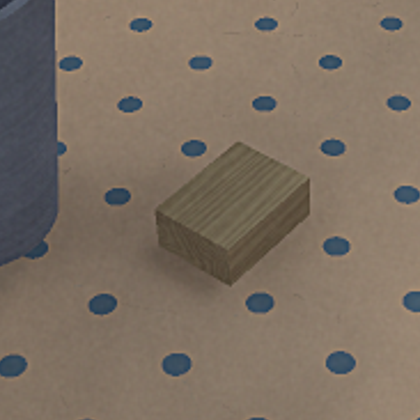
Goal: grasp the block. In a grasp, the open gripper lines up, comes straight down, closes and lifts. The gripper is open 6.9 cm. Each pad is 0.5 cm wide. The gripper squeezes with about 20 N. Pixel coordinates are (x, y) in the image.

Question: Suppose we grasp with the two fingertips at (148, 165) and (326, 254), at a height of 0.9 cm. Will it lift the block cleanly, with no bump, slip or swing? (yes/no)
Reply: yes
